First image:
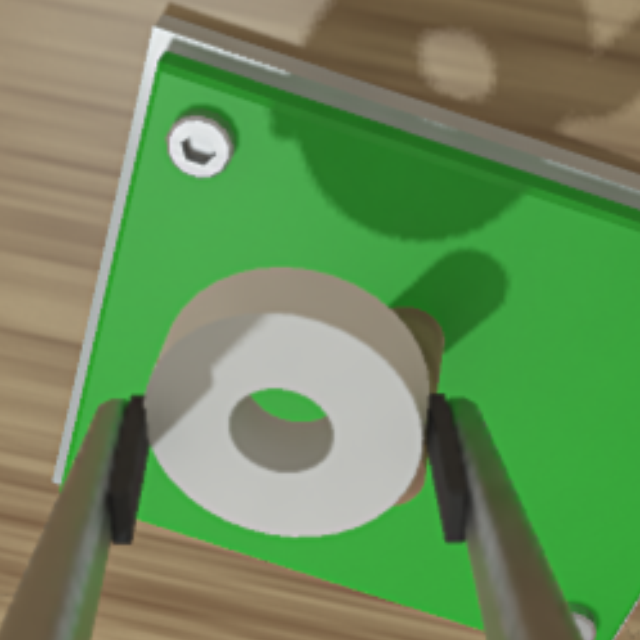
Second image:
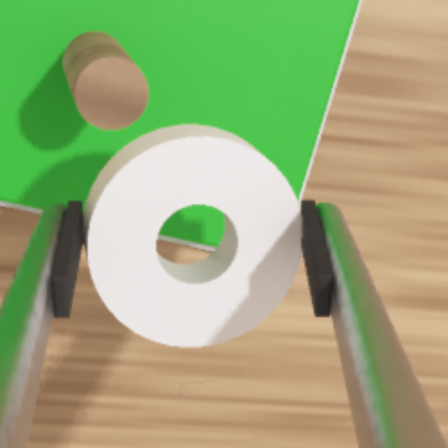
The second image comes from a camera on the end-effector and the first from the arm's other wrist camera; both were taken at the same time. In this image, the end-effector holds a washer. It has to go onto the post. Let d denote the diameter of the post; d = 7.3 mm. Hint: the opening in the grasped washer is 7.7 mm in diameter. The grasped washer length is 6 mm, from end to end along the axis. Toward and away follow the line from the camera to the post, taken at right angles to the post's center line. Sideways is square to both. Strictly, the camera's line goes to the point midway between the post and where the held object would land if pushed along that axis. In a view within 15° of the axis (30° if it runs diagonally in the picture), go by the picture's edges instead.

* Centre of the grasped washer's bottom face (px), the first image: (295, 381)
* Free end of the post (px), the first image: (381, 472)
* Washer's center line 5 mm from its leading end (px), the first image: (283, 421)
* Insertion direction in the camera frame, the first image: [0.16, -0.60, 0.78]
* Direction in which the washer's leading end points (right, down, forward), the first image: [0.16, -0.62, 0.77]
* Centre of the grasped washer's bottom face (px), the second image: (186, 226)
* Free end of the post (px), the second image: (111, 93)
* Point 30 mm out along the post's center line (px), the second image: (153, 168)
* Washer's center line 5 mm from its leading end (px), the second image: (195, 240)
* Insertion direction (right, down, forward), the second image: [-0.17, -0.30, 0.94]
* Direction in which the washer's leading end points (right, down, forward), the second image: [-0.17, -0.28, 0.95]
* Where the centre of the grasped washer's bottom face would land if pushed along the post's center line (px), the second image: (177, 211)
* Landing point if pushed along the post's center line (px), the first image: (306, 342)

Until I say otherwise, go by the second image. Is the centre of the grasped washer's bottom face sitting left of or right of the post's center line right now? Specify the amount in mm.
Right, 0.1 mm

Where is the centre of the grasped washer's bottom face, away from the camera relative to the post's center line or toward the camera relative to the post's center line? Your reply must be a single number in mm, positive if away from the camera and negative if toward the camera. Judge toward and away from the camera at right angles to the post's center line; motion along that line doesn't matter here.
13.8

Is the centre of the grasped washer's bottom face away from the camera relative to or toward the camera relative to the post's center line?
Away

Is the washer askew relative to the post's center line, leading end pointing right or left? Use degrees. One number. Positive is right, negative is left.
-0.7
